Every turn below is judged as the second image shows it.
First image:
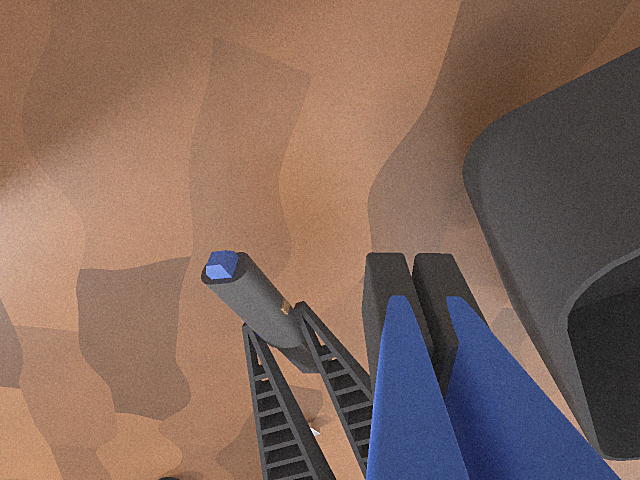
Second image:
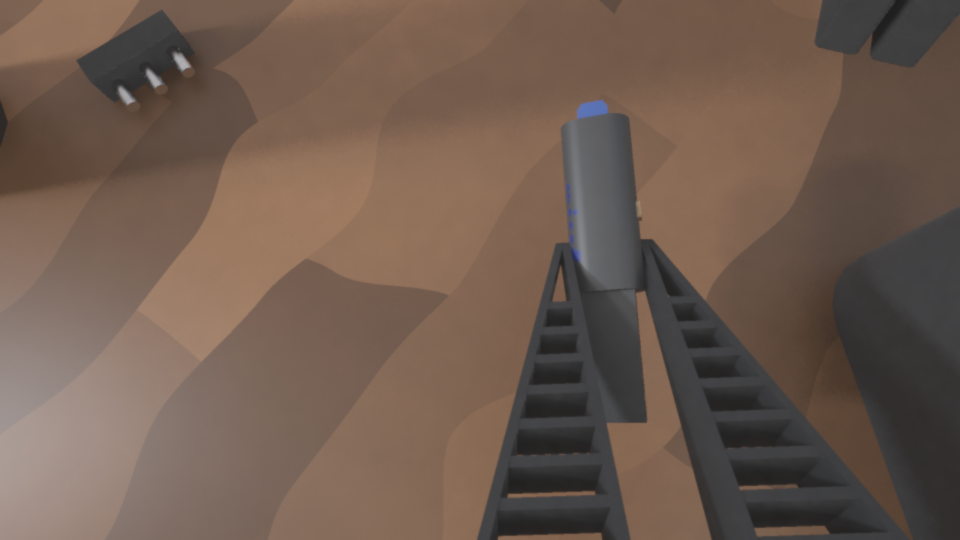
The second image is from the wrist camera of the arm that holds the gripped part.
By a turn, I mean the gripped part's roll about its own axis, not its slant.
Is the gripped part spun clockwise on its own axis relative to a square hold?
No

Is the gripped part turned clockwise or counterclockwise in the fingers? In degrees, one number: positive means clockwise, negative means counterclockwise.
-17
